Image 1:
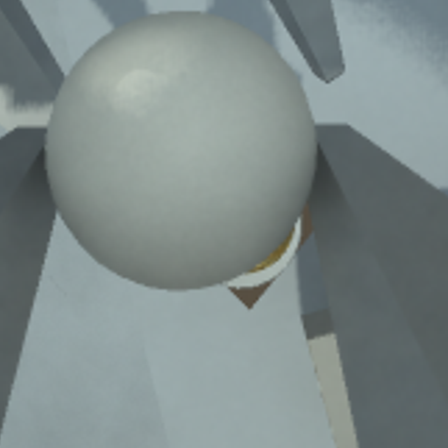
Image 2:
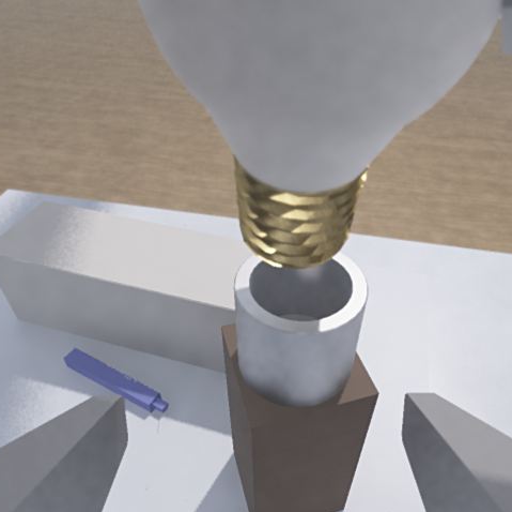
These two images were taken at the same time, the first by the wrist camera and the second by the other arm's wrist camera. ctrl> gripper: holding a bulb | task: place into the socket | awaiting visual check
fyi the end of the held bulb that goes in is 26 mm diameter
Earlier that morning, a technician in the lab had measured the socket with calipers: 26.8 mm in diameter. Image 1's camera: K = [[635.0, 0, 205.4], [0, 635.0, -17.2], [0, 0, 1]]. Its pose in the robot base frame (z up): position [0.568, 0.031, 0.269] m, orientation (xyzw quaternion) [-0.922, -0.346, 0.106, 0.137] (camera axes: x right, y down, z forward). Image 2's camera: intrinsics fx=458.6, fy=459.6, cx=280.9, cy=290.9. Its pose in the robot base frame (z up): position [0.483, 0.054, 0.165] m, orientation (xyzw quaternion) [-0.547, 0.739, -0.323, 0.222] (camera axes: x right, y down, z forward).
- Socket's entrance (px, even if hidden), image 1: [238, 219]
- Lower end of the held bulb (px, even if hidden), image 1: [245, 219]
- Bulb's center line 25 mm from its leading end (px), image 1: [221, 191]
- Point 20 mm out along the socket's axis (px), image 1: [234, 221]
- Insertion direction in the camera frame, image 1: [0.10, 0.33, 0.94]
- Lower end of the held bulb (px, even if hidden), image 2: [294, 224]
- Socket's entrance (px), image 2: [301, 282]
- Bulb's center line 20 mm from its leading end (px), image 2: [300, 161]
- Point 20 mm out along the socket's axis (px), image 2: [305, 217]
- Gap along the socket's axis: 17.2 mm
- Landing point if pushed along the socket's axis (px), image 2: [291, 279]
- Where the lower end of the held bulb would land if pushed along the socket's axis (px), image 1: [248, 217]

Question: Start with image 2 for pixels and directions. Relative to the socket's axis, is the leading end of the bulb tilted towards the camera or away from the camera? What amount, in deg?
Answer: 17.0° away

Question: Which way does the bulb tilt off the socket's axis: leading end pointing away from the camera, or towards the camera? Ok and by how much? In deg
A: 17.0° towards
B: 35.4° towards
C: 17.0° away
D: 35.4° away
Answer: C

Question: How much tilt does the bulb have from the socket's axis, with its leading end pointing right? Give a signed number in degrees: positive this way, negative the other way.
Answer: -1.7

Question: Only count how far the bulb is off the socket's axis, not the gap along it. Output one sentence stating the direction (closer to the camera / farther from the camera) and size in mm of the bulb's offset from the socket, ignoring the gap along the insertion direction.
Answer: The bulb is 0.8 mm farther from the camera.

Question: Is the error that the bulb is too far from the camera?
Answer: Yes

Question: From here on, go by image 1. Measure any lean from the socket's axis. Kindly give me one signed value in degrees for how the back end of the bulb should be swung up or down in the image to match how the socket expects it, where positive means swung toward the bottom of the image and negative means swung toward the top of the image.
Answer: +14.4°

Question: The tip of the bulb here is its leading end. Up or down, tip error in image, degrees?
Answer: Down 14.4°
